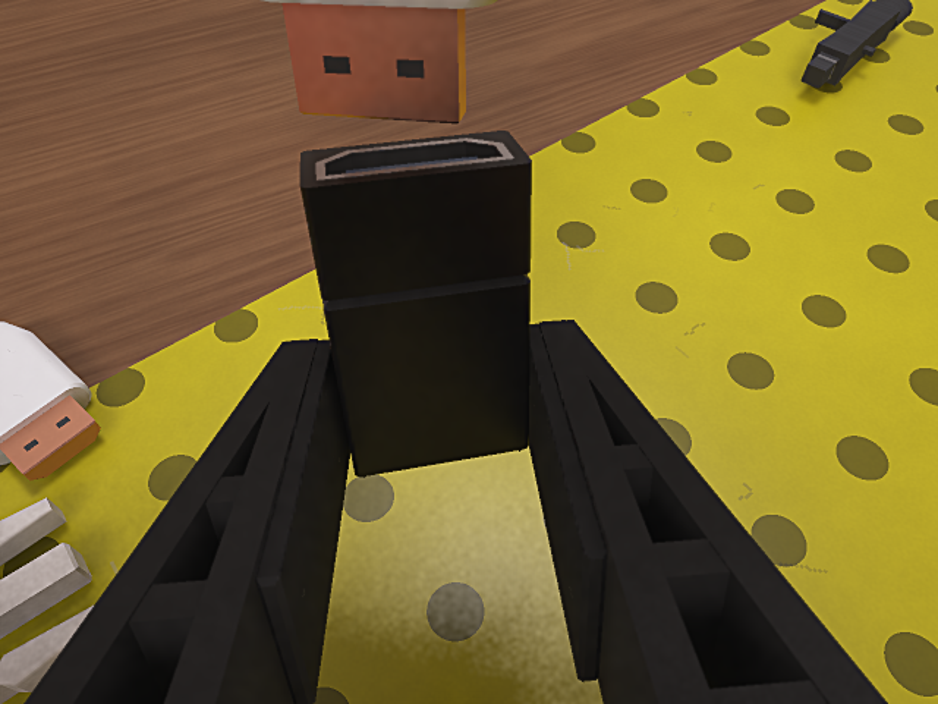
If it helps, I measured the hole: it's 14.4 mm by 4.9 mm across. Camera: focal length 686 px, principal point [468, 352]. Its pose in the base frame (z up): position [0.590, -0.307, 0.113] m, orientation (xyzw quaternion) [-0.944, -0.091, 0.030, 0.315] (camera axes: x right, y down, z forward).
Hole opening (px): [412, 156]
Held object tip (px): [386, 111]
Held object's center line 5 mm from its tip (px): [380, 49]
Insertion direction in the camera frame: [0.04, 0.82, 0.57]
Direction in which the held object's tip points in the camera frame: [0.01, 0.79, 0.61]
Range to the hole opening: 6.0 cm
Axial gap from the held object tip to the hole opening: 3 mm
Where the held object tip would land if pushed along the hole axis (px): [389, 140]
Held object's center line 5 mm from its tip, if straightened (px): [379, 49]
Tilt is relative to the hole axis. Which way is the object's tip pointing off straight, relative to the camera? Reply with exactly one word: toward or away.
away
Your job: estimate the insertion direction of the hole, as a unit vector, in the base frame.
[0.10, -0.30, -0.95]
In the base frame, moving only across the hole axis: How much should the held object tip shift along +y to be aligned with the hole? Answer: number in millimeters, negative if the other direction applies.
-4
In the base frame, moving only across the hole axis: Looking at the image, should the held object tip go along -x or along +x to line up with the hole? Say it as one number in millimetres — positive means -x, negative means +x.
-3
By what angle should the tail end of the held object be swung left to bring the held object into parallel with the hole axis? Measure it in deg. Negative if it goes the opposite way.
1
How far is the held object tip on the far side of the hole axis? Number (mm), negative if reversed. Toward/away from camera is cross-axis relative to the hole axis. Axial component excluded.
5
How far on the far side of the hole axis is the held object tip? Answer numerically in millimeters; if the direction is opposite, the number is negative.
5
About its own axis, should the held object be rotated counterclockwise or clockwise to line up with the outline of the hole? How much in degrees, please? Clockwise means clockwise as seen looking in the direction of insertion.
Counterclockwise, 23 degrees
